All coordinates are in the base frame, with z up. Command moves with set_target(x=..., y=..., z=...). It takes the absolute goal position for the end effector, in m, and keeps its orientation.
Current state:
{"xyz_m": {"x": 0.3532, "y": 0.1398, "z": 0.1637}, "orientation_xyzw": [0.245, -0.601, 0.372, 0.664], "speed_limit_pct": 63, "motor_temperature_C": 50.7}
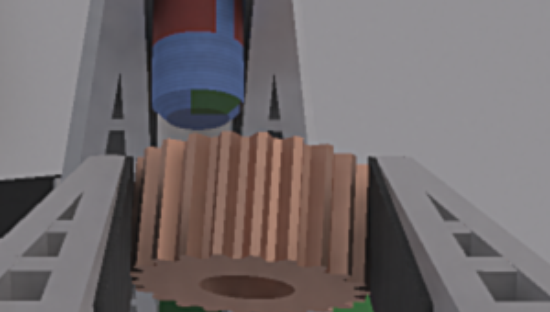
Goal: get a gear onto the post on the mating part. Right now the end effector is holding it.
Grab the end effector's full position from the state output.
{"x": 0.3532, "y": 0.1398, "z": 0.1637}
